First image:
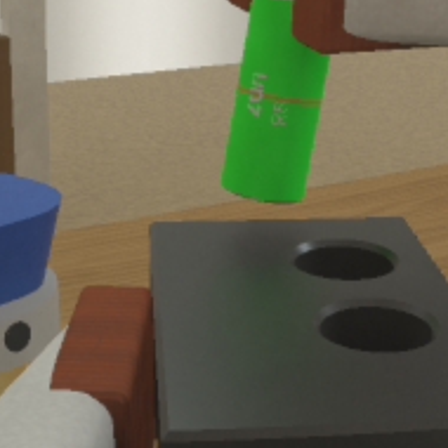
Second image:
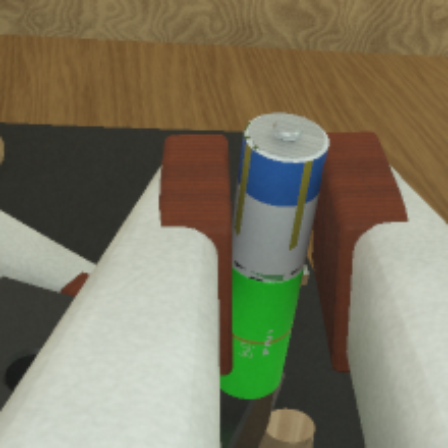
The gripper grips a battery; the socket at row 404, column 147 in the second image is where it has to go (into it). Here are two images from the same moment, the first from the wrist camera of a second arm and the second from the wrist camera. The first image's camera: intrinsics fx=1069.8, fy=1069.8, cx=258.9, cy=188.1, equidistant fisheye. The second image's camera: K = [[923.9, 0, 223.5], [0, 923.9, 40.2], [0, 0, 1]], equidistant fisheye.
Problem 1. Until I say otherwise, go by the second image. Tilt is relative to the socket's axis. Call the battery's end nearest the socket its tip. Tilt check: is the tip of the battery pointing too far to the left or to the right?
left
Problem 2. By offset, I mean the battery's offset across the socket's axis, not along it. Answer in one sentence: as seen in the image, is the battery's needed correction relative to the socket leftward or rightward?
Its needed correction is leftward.
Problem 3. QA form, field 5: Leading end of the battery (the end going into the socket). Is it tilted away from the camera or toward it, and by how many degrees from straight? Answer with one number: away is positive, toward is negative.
10.3°
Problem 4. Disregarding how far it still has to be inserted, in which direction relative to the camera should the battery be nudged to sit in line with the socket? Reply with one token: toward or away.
toward
